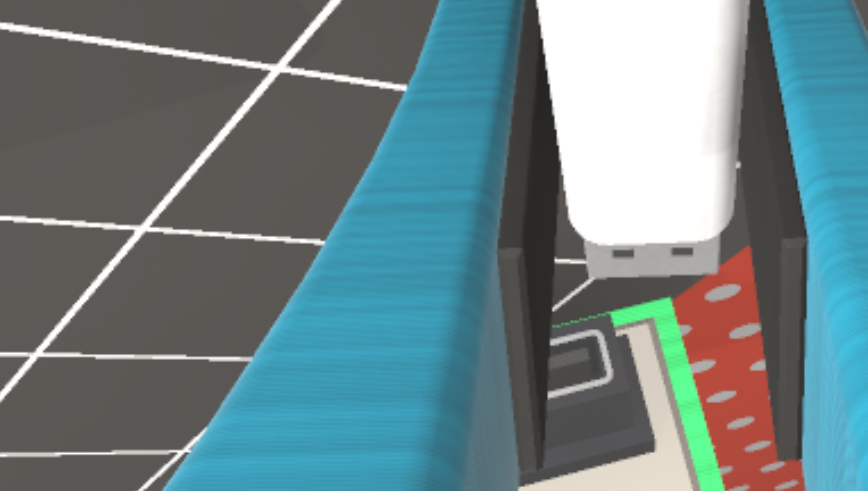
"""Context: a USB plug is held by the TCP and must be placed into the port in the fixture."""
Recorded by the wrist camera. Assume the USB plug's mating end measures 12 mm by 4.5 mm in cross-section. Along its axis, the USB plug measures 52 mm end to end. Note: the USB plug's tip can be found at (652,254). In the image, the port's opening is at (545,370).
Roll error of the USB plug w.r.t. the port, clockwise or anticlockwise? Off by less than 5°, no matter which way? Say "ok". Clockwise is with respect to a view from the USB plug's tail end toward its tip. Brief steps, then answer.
Across its tip, its midline runs from (588,256) to (717,252)
Matched to the port, that would run from (590,270) to (714,239)
So it's rolled about 13° clockwise
=> clockwise

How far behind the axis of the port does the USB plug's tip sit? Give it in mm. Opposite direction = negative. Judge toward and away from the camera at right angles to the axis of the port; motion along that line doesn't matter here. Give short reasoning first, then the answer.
Tip at (652,254), port at (545,370)
Gap along the axis ≈ 23.1 mm
Pushed straight in, it lands at (655,340)
Its miss has a component of 13.7 px away from the viewer
Scale that way ≈ 9.14 px/mm
Offset = 13.7 / 9.14 = 1.5 mm
=> +1.5

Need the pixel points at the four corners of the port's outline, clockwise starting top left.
(483,363), (597,334), (607,377), (492,406)

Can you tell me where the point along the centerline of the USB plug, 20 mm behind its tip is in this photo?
(649,157)

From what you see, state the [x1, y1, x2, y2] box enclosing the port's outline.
[483, 334, 607, 406]

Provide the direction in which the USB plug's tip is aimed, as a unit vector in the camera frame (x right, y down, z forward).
[0.02, 0.53, 0.85]

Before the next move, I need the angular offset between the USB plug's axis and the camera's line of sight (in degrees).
23°

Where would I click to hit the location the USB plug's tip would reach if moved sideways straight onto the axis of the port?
(526,287)
